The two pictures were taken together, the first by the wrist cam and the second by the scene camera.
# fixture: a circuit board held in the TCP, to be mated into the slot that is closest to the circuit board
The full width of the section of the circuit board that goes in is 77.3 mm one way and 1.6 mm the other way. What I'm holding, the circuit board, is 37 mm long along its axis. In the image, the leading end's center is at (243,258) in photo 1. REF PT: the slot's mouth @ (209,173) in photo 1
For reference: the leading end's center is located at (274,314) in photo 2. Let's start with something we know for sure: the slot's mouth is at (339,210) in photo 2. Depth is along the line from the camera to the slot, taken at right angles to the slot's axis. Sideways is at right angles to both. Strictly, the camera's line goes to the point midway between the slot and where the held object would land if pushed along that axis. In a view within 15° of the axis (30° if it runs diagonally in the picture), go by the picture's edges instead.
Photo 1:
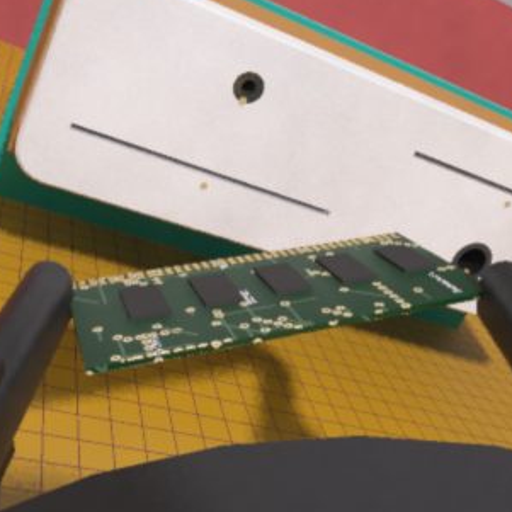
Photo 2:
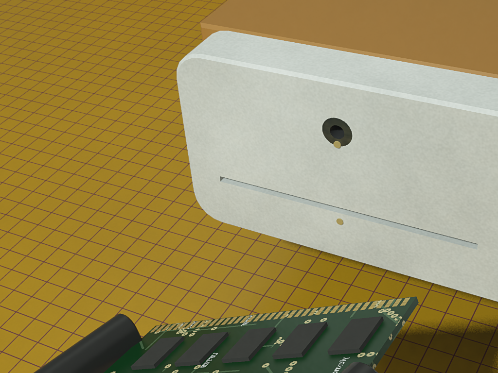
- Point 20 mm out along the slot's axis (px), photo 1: (223,205)
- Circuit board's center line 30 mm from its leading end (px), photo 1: (295,313)
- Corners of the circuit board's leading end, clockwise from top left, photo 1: (73,281), (390,232), (390,239), (74,288)
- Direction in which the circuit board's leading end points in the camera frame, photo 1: [-0.32, -0.25, 0.91]
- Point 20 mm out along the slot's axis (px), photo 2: (307,253)
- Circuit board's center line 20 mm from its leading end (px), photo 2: (234,358)
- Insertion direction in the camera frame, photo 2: [0.49, -0.55, 0.68]
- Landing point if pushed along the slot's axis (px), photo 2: (344,219)
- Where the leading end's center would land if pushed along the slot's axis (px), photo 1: (210,183)
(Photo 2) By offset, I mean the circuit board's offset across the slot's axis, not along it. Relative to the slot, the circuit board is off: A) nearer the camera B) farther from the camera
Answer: B
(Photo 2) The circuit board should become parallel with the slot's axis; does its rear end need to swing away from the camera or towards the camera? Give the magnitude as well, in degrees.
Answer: Away, 11 degrees
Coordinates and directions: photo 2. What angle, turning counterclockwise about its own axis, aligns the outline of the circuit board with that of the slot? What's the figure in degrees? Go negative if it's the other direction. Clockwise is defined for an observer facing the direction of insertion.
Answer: -24
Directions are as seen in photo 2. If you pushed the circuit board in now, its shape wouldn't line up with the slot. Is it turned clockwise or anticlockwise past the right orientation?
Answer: It's turned anticlockwise past it.
